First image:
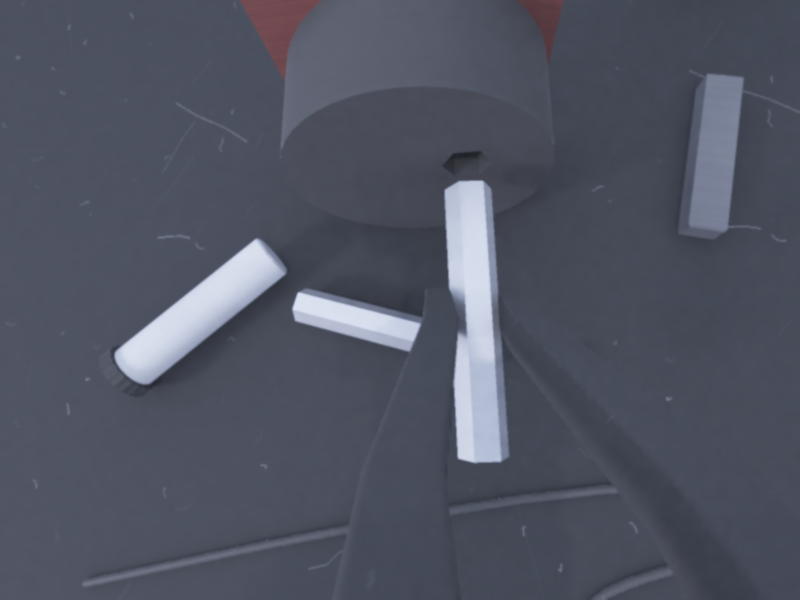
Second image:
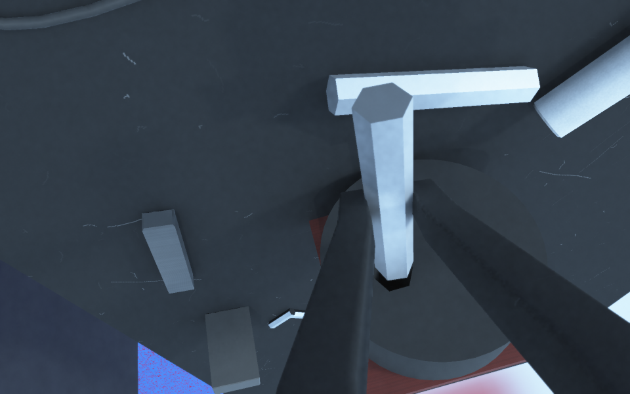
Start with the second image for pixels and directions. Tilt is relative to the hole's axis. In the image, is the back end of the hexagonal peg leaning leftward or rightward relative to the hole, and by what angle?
Leftward, 3°
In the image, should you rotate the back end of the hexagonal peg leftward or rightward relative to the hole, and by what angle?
Rightward, 3°
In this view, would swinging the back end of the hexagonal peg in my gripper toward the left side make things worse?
Yes
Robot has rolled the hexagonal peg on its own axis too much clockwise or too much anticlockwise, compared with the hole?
clockwise
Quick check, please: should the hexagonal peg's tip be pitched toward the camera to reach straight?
No
